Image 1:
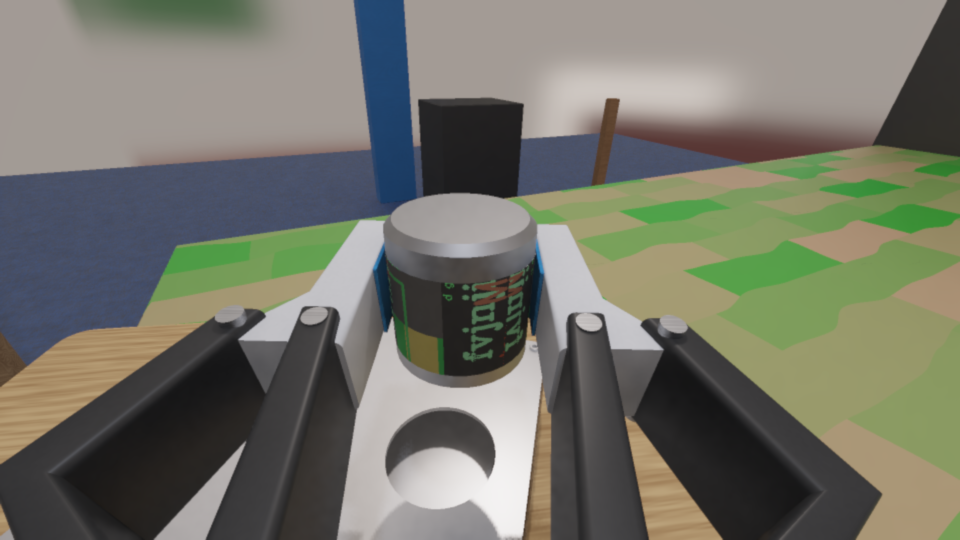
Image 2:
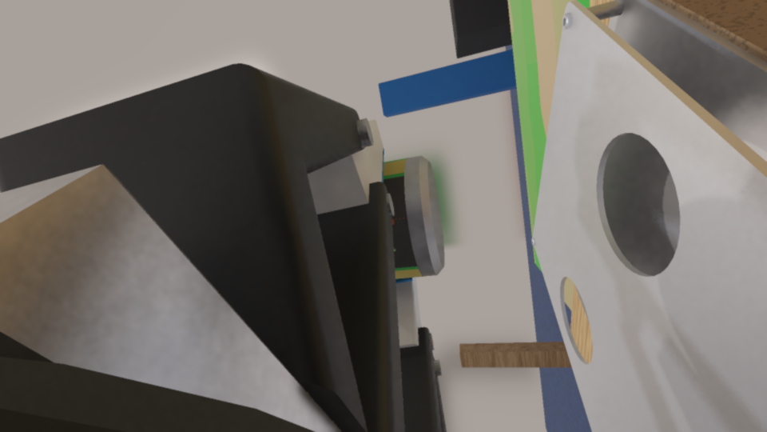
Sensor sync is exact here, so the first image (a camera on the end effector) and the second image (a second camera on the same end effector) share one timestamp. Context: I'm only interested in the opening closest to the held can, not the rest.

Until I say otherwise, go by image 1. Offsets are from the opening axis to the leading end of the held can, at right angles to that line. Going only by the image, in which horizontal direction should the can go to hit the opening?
Leftward

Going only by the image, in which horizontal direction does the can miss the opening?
Rightward

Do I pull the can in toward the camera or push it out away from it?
Push it out away from the camera, 3.8 mm.

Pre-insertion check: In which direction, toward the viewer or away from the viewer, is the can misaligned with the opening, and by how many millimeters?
Toward the viewer, 3.8 mm

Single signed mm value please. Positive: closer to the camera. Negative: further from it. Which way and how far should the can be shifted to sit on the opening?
-3.8
